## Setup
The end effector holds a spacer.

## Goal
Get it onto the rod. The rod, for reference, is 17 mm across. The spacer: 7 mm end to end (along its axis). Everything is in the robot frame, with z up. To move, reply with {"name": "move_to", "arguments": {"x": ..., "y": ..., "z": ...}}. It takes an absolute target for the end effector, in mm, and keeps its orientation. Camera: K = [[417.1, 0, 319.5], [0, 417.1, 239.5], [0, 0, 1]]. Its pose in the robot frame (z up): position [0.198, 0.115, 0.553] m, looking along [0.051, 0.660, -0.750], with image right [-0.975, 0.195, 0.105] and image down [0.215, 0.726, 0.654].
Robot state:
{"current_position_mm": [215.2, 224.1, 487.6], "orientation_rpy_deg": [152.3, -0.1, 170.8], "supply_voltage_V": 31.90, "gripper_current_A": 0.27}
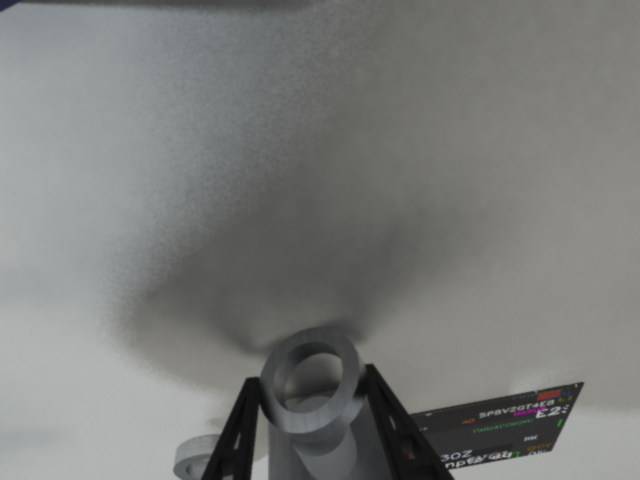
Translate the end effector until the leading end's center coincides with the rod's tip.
{"name": "move_to", "arguments": {"x": 217.0, "y": 229.2, "z": 496.2}}
